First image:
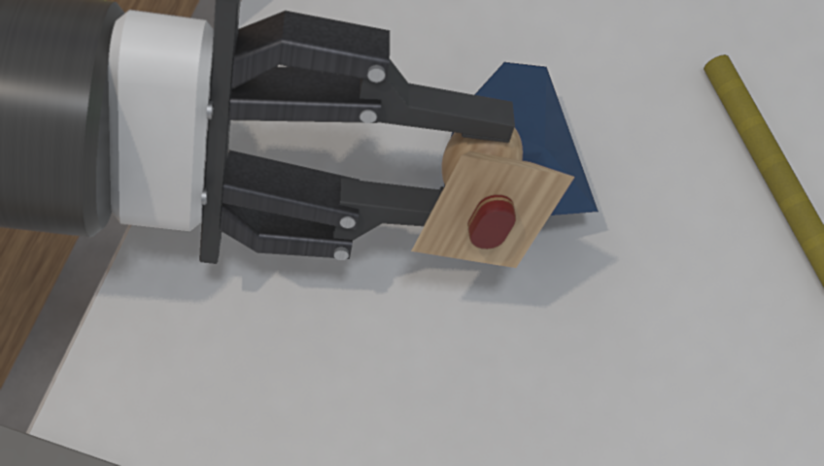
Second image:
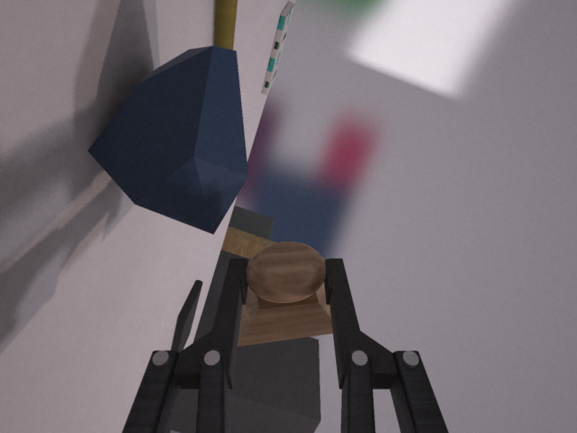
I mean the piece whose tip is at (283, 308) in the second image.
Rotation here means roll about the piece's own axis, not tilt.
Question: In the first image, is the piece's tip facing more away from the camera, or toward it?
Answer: toward

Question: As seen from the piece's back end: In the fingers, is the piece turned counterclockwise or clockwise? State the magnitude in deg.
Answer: counterclockwise, 9°

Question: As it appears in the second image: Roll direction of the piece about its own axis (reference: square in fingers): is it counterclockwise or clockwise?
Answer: counterclockwise
